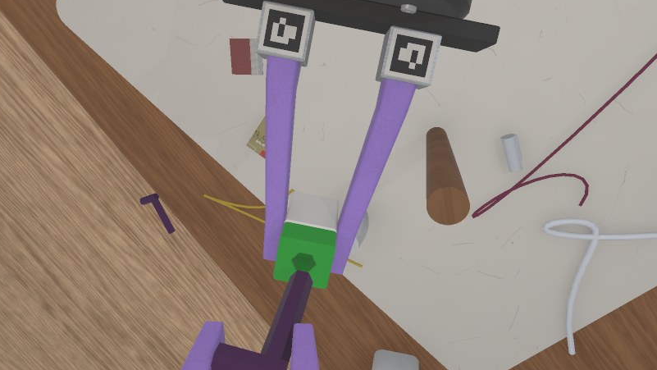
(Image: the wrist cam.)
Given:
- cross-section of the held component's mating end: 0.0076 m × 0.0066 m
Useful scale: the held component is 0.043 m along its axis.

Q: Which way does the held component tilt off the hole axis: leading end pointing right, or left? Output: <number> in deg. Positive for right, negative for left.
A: 6
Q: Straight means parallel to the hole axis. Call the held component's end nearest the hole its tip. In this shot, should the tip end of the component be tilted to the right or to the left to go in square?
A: It should be tilted to the left.
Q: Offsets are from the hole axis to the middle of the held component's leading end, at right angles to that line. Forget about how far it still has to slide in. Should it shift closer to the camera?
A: No
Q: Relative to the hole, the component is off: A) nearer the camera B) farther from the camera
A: A
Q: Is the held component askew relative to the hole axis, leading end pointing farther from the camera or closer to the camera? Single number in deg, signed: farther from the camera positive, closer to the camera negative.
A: 0
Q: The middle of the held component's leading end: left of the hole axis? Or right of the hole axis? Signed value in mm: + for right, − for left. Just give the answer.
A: 0.3
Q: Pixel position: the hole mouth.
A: [303, 263]
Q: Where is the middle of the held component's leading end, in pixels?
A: [301, 278]
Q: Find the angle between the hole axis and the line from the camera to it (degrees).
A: 35
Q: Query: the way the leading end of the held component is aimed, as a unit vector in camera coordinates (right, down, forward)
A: [0.18, -0.38, 0.91]
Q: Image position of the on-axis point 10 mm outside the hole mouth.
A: [300, 281]
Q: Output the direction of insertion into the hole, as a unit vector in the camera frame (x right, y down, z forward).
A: [0.08, -0.40, 0.91]
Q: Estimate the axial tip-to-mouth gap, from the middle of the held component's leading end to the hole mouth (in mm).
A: 9.6
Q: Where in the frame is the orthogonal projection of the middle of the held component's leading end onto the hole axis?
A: [300, 280]
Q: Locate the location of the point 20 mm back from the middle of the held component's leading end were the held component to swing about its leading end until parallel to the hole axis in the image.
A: [294, 321]
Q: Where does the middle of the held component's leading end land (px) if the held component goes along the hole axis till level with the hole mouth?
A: [304, 261]
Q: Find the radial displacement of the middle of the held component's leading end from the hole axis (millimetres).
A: 0.8
